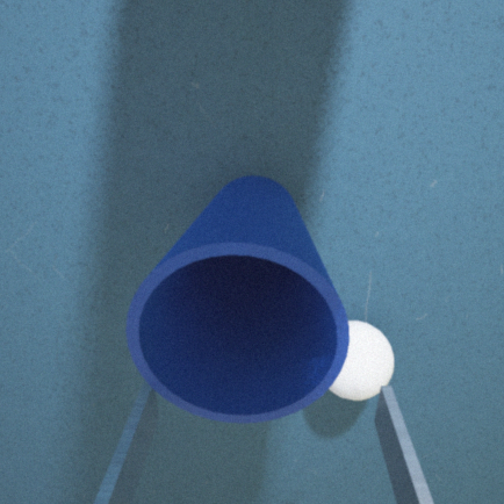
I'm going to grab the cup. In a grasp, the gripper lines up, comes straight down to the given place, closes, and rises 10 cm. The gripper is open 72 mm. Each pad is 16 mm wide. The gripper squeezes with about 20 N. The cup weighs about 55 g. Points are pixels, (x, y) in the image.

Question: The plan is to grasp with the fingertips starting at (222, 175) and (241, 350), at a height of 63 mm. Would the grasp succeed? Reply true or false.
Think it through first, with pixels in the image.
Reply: Way in: clear.
The fingers overlap it by 38 mm from their tips.
Width at the pads: 61 mm
Once gripped, the pads press on it head-on.
Weight: about 55 g
Center of mass: (248, 261), 5 mm horizontally from the middle of where it's gripped
The pads can hold that.
Answer: true
